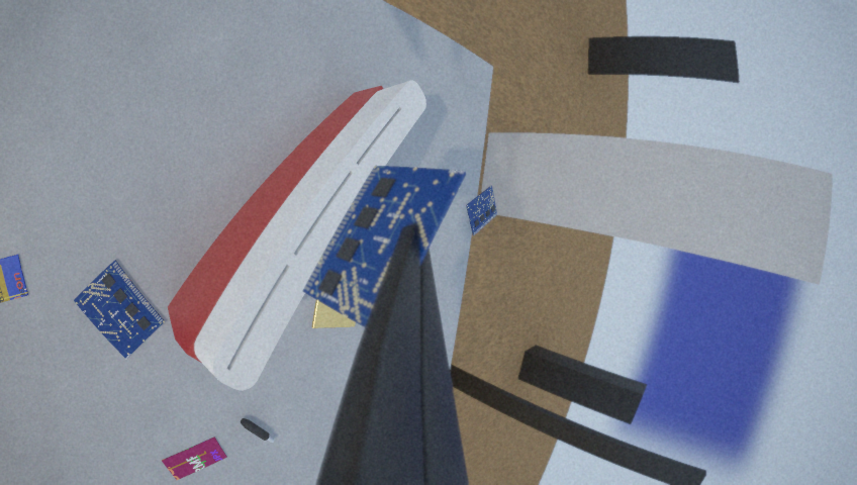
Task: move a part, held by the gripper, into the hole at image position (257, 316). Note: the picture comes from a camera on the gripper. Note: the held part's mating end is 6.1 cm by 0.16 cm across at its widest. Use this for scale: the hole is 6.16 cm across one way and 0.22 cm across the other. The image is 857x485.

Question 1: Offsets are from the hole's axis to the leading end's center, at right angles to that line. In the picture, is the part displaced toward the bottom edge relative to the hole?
No
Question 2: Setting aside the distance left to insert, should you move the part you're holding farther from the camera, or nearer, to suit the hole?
Nearer
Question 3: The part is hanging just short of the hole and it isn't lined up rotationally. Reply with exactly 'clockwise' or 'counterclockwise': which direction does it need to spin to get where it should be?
clockwise
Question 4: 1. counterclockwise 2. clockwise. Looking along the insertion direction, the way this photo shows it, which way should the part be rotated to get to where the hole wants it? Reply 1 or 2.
2
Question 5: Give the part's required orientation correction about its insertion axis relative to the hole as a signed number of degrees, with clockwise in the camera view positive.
9°
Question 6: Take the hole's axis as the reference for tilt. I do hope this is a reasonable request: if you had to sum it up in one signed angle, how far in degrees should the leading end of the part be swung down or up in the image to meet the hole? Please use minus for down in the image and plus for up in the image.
-10°
